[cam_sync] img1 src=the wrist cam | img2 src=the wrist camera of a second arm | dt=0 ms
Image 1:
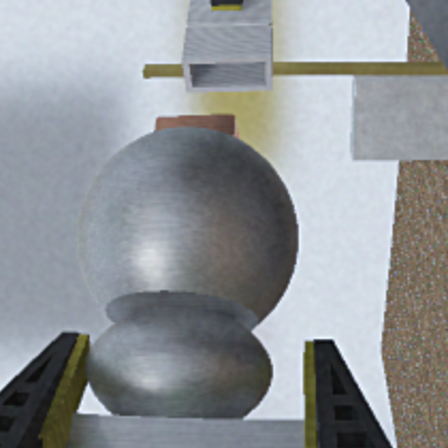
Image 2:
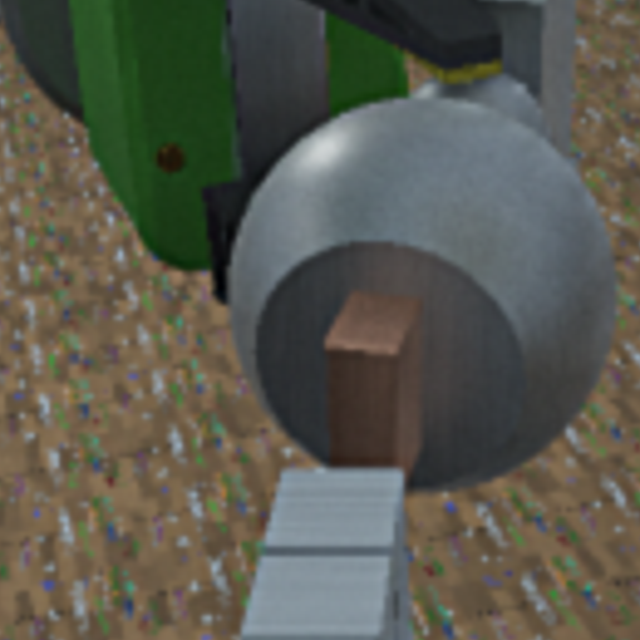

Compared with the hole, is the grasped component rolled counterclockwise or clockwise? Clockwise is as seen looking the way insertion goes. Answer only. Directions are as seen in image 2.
Counterclockwise
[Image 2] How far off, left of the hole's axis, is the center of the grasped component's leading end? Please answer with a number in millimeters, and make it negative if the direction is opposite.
1.2
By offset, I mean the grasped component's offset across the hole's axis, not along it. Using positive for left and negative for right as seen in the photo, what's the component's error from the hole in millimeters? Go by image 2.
+1.2 mm
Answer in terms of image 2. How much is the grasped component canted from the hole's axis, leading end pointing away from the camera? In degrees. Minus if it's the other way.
4
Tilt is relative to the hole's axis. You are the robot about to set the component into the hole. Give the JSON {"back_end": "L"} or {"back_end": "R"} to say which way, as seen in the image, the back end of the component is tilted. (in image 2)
{"back_end": "R"}
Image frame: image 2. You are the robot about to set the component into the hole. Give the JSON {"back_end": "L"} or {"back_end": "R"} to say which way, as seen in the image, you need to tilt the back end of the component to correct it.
{"back_end": "L"}
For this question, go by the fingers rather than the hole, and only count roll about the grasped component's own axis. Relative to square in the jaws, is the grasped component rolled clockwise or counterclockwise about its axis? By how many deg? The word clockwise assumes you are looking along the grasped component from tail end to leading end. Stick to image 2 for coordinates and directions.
Counterclockwise, 3 degrees
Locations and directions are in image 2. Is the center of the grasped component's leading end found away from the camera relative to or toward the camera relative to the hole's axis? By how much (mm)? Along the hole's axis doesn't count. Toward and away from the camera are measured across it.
Toward, 5.5 mm
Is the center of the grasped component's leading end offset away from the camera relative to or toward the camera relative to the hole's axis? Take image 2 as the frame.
Toward
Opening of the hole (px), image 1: (228,75)
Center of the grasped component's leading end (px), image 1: (198,124)
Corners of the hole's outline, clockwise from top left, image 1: (188,64), (265,62), (266,86), (192,88)
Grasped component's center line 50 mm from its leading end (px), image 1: (178,361)
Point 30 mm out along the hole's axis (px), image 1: (222,179)
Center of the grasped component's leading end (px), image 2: (362,424)
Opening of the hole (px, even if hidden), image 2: (350,567)
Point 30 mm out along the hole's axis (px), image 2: (379,398)
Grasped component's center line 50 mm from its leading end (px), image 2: (466,204)
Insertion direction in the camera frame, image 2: [0.00, 0.43, -0.90]
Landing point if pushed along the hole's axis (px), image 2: (345,512)
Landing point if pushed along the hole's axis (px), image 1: (202,75)
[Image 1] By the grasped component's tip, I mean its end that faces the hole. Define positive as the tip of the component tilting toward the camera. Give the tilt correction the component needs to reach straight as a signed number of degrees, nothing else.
-9
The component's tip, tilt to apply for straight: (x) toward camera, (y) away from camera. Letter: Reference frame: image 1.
y
